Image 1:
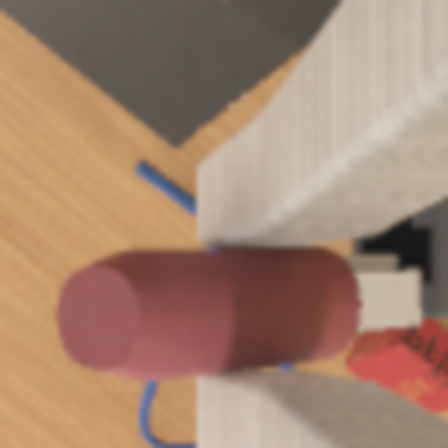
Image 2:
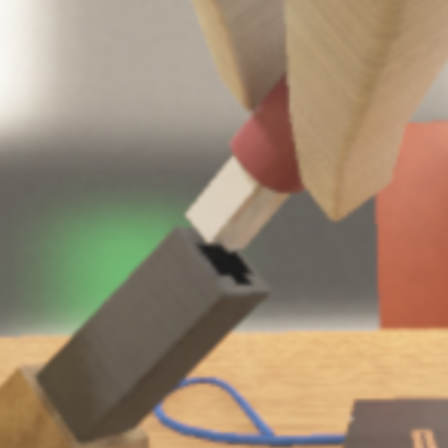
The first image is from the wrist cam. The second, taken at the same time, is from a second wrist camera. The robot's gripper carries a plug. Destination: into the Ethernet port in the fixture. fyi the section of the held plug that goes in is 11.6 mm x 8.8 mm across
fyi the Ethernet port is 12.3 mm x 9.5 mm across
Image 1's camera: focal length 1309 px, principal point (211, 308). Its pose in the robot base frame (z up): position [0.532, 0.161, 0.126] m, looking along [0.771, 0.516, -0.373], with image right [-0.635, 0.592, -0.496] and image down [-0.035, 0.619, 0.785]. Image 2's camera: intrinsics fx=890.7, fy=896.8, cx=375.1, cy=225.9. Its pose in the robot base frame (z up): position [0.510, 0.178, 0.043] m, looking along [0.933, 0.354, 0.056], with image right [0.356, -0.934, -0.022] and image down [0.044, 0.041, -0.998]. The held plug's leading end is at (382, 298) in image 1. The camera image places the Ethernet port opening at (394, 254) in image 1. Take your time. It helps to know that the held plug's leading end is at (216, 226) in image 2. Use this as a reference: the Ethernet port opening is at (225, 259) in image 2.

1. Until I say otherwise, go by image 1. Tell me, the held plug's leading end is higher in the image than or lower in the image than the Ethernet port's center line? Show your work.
Leading end at (382, 298), Ethernet port at (394, 254)
Gap along the axis ≈ 2.4 mm
Pushed straight in, it lands at (395, 297)
Its miss has a component of 43.2 px down in the image
Scale that way ≈ 7.79 px/mm
Offset = 43.2 / 7.79 = 5.5 mm
Answer: Lower
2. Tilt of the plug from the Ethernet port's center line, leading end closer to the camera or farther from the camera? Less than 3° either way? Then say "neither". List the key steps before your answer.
If it were straight, the plug would be seen about 43° from end-on
It's seen about 35° from end-on
Its rear end leans 43 - 35 = 8° closer to the camera, so its leading end points farther from the camera
Answer: Farther
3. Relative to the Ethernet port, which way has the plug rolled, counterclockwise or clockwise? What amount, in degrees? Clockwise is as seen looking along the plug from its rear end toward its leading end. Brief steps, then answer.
Across its leading end, its midline runs from (381, 263) to (383, 333)
Matched to the Ethernet port, that would run from (382, 263) to (382, 333)
So it's rolled about 2° counterclockwise
Answer: Counterclockwise, 2°
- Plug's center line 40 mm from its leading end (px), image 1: (161, 313)
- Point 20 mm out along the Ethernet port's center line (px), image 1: (279, 256)
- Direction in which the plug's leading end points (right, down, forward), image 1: [0.67, -0.05, 0.74]
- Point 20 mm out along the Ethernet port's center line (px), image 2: (302, 180)
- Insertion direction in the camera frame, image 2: [-0.70, 0.68, 0.23]
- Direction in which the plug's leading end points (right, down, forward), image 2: [-0.64, 0.68, 0.36]
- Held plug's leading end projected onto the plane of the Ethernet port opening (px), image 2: (207, 236)
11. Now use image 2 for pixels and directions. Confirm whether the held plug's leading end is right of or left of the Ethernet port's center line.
Left
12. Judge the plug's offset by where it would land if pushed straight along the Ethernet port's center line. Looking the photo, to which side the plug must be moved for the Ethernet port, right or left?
Right
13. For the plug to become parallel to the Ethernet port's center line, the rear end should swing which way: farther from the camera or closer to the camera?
Farther
